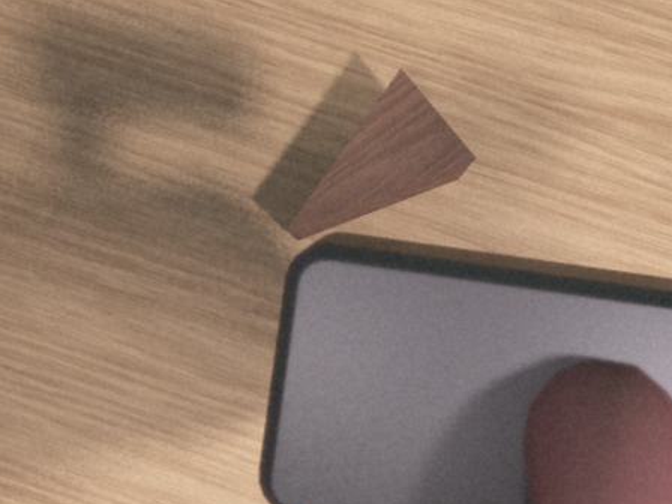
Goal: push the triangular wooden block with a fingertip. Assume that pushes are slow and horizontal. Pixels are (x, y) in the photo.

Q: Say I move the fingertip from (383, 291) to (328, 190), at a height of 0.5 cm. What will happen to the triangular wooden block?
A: It slides, and turns clockwise by about 30° (seen from above).
